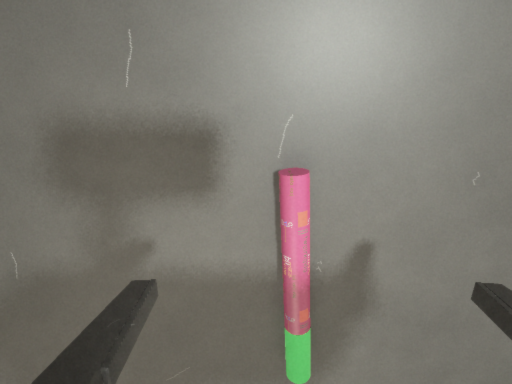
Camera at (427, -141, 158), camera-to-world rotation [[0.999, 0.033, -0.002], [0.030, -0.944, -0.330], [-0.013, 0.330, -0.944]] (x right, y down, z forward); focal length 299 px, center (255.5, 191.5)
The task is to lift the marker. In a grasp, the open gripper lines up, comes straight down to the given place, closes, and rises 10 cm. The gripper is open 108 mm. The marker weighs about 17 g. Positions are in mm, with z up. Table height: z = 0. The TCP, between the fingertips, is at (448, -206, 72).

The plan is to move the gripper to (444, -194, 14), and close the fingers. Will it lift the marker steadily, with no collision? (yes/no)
no

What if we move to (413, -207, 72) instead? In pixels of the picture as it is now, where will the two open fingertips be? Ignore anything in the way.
(58, 286) and (370, 289)

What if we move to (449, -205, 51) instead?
(176, 253) and (441, 255)

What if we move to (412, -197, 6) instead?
(130, 195) and (329, 196)

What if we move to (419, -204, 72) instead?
(75, 279) and (390, 282)

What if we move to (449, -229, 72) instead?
(167, 339) and (459, 342)

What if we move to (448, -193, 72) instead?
(154, 253) and (483, 255)

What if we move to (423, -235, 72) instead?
(97, 348) and (383, 352)

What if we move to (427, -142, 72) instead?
(65, 90) and (459, 91)
